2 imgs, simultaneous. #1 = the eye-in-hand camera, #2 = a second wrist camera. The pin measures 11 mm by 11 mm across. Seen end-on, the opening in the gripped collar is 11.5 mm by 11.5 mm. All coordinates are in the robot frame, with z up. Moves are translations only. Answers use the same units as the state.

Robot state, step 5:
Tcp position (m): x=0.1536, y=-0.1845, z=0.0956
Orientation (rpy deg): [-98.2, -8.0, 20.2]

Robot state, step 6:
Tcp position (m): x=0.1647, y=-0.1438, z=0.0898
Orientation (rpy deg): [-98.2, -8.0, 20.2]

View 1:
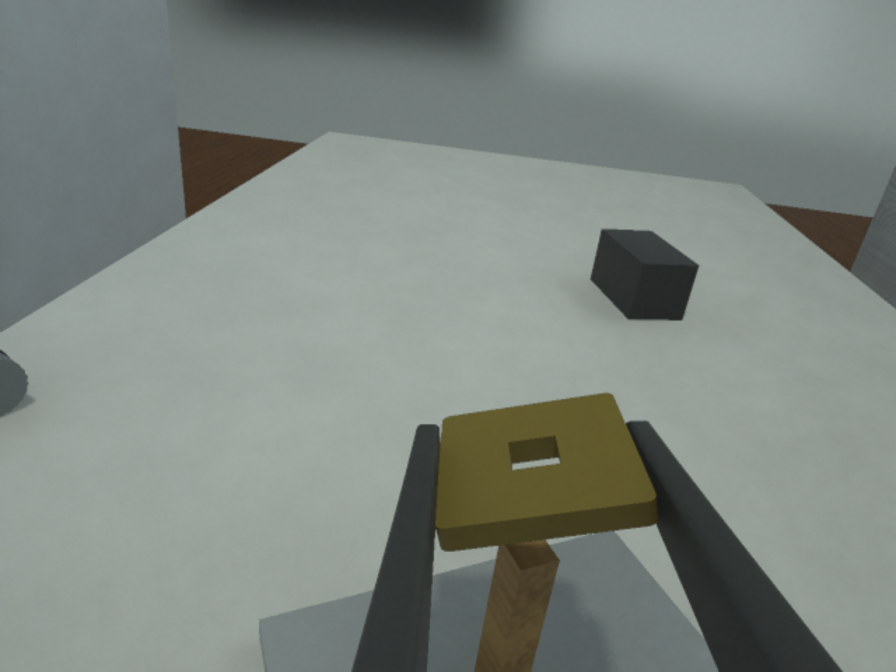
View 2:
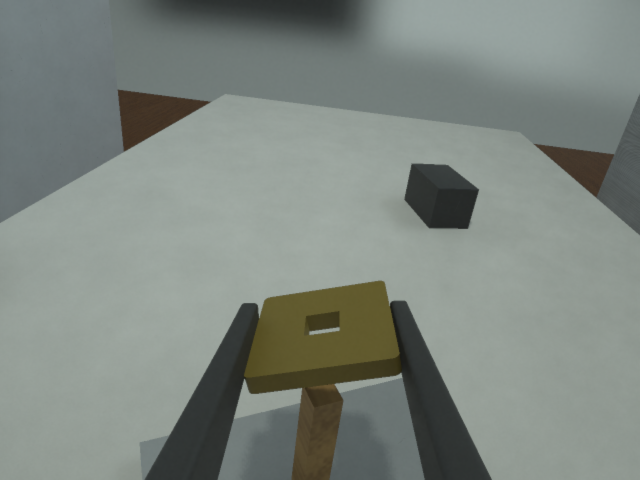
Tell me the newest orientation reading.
[-98.2, -8.0, 20.2]

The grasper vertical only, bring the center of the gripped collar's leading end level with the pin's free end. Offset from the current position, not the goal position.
x=0.0000, y=0.0000, z=-0.0214

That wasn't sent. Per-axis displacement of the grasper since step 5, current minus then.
x=0.0111, y=0.0407, z=-0.0058

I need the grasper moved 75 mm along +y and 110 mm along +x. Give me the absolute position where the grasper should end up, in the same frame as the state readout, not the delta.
x=0.2747, y=-0.0688, z=0.0898
